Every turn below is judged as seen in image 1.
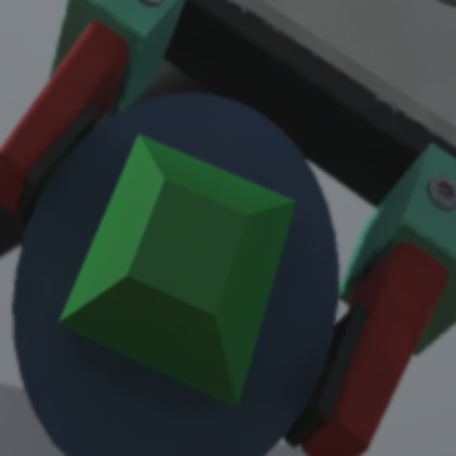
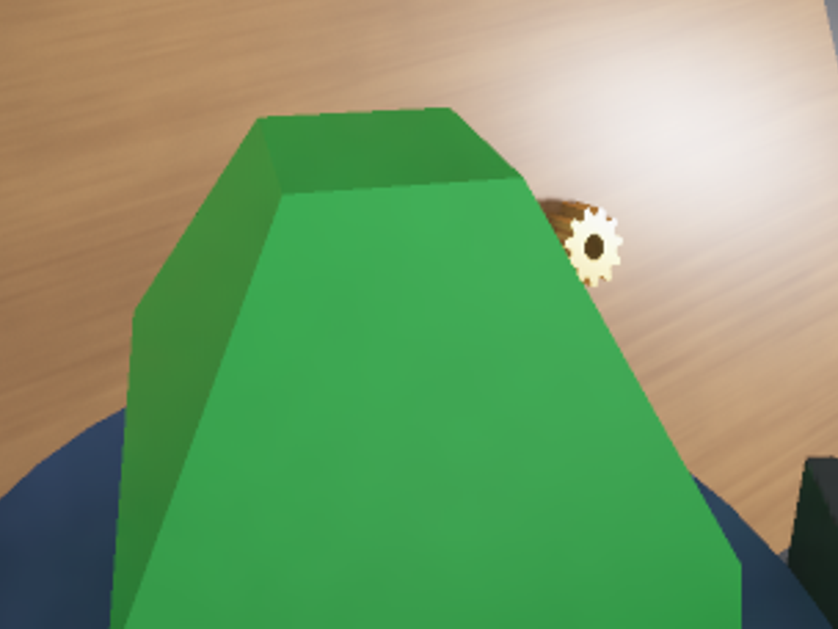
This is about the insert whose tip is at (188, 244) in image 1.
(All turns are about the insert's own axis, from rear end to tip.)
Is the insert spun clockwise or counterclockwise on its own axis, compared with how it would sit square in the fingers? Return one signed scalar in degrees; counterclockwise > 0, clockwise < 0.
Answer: 13
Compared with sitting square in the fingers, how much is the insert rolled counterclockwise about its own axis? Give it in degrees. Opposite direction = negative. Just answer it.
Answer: 13
